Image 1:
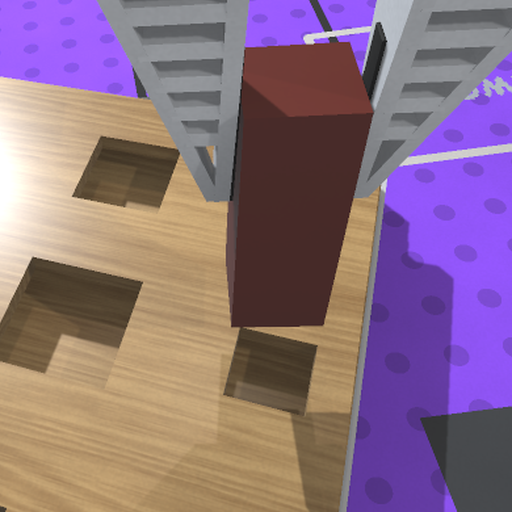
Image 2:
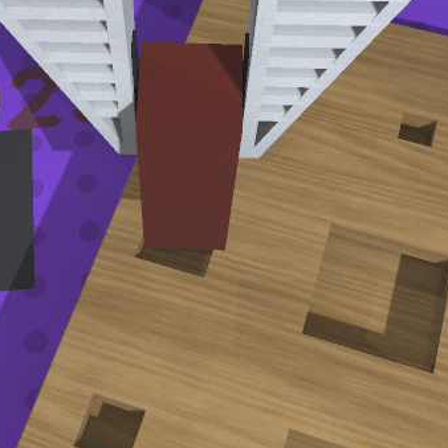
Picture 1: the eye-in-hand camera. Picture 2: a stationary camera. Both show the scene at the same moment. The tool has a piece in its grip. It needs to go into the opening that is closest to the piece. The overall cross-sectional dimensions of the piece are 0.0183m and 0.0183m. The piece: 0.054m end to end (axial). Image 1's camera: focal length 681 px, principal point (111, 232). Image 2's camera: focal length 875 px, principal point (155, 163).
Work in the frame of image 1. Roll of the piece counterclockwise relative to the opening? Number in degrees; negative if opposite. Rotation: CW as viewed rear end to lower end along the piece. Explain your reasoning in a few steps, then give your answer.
Across its lower end, its midline runs from (228, 291) to (316, 289)
Matched to the opening, that would run from (229, 282) to (316, 299)
So it's rolled about 16° counterclockwise
Answer: 16
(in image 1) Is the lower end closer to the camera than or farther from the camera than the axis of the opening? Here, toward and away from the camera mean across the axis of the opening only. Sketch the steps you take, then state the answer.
Image 1: lower end at (272, 290), opening at (271, 369)
Image 2: lower end at (185, 211), opening at (180, 236)
Let g be the gap along the axis, d the offset away from image 1's camera, and s the offset to the right in image 1
s ≈ -3.0 mm
In image 1 it looks 16.1 mm out along the axis: 0.47 g + 0.89 d + 0.02 s = 16.1
In image 2 it looks 5.6 mm out along the axis: 0.45 g - 0.85 d + 0.26 s = 5.6
Solving: g = 24.3 mm, d = 5.3 mm
Answer: Farther
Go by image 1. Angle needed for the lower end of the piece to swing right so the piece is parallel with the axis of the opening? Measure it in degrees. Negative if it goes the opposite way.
-2
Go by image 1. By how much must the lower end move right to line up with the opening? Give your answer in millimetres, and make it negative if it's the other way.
3.0
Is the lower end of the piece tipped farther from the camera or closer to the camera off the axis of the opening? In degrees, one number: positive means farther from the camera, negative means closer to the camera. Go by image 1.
-4
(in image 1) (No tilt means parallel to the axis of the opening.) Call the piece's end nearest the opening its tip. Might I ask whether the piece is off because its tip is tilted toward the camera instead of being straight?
Yes
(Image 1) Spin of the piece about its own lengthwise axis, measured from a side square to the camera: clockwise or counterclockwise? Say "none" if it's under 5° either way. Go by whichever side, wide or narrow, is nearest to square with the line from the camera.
Counterclockwise
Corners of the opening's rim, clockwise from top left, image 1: (240, 326), (317, 345), (305, 416), (222, 394)
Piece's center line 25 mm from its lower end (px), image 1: (282, 208)
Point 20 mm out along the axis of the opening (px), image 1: (280, 326)
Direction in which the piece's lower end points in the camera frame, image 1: [0.10, 0.67, 0.74]
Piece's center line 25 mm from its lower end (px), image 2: (187, 161)
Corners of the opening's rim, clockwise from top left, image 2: (157, 196), (225, 215), (203, 277), (134, 256)
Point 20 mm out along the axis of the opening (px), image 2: (180, 198)
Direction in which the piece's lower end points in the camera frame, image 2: [0.02, 0.46, 0.89]
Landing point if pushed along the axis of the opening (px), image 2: (185, 257)
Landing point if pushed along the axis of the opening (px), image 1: (262, 346)
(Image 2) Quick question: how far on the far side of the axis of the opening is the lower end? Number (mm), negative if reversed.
-6.1
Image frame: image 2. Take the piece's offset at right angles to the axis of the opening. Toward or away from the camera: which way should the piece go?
Away from the camera
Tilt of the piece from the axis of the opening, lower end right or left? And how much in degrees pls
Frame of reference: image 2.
1° left
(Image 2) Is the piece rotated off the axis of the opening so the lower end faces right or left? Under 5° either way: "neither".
neither
